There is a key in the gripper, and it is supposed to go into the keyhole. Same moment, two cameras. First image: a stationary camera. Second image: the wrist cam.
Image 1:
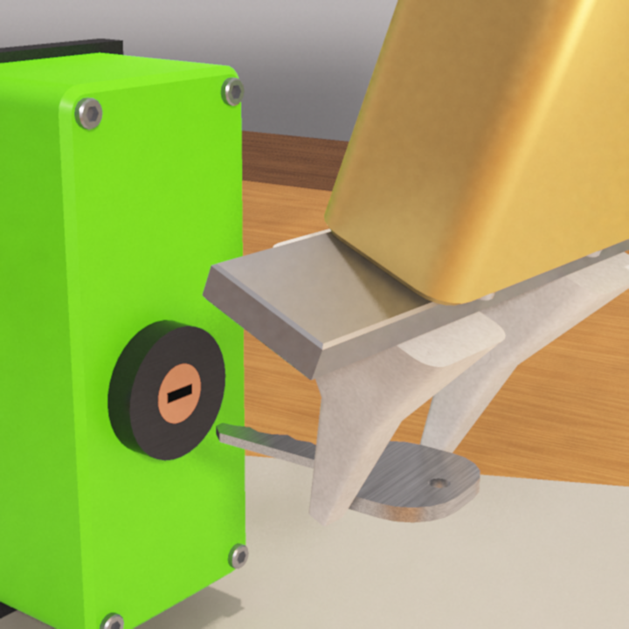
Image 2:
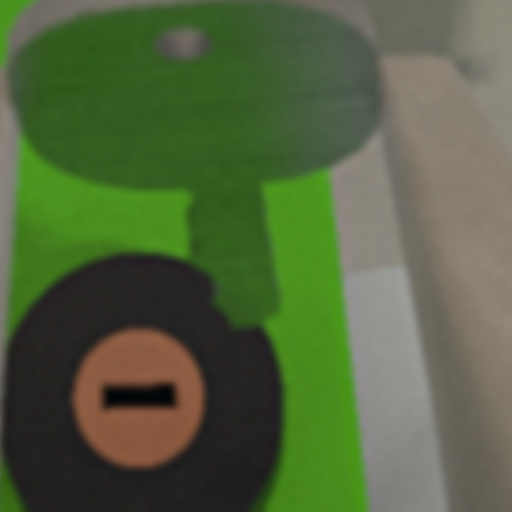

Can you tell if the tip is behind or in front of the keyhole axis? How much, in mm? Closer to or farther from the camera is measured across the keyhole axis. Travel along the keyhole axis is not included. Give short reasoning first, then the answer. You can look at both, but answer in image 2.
Image 2: tip at [244, 316], keyhole at [138, 396]
Image 1: tip at [219, 428], keyhole at [179, 393]
Let g be the gap along the axis, d the offset away from image 2's camera, and s the offset to the right in image 2
s ≈ 11.0 mm
In image 2 it looks 4.8 mm out along the axis: 0.33 g + 0.94 d - 0.09 s = 4.8
In image 1 it looks 9.7 mm out along the axis: 0.76 g + 0.34 d - 0.56 s = 9.7
Solving: g = 21.5 mm, d = -1.4 mm
Final answer: in front, 1.4 mm

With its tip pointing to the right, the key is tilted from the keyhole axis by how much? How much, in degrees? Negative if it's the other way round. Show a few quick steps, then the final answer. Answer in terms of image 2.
Tip at [244, 316]
50 mm back along its center line: [183, 29]
If it were straight, that would be at [234, 30]
The difference has a component of 50.5 px to the left
At about 14.17 px/mm, that's 50.5 / 14.17 = 3.6 mm
Its rear end leans asin(3.6 / 50) = 4° that way, so its tip points to the right
Final answer: 4

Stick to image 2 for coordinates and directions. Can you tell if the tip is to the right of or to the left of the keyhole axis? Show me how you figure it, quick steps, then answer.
Tip at [244, 316], keyhole at [138, 396]
Gap along the axis ≈ 21.5 mm
Pushed straight in, it lands at [246, 401]
Its miss has a component of 107.0 px to the right
Scale that way ≈ 9.75 px/mm
Offset = 107.0 / 9.75 = 11.0 mm
Final answer: right
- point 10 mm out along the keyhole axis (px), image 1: [213, 403]
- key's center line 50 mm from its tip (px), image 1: [437, 489]
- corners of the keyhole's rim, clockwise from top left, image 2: [100, 384], [176, 382], [177, 408], [100, 410]
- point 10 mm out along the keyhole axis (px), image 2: [132, 358]
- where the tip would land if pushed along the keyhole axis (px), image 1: [143, 404]

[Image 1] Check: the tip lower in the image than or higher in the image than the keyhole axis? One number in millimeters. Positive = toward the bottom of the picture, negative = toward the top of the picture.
4.5

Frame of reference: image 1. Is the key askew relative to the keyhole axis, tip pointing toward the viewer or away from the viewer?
toward

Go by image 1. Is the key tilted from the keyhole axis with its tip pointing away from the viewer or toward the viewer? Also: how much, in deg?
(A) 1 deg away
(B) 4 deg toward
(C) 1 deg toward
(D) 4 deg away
B

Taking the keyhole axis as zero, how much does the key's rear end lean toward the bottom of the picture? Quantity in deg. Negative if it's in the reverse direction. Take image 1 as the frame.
-2
